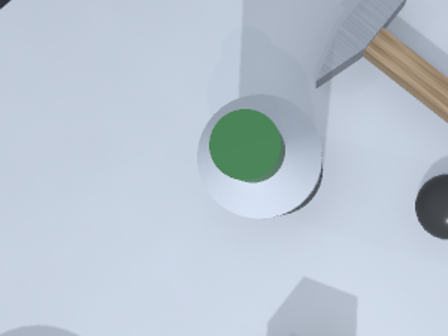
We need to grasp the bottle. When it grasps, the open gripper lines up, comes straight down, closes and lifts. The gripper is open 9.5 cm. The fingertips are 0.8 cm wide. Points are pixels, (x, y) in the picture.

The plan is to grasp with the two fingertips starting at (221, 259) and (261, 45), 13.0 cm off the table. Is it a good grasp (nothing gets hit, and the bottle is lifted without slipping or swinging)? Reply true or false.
true
